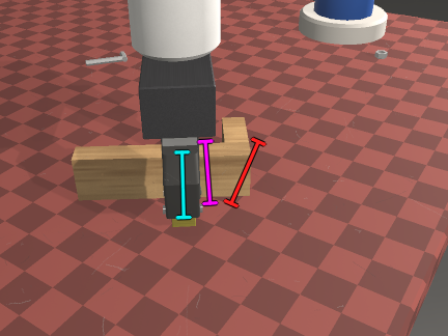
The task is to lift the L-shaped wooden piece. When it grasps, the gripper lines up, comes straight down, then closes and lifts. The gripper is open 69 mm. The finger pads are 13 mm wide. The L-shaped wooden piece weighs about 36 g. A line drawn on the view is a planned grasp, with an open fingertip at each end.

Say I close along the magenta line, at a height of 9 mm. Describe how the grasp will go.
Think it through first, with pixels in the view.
Open fingertips: [205, 141] and [210, 203]
Way in: clear.
The fingers overlap it by 20 mm from their tips.
Width at the pads: 26 mm
Once gripped, the pads press on it head-on.
Weight: about 36 g
Center of mass: [180, 166], 18 mm horizontally from the middle of where it's gripped
The pads can hold that.
Answer: It's held firmly, and lifts cleanly.
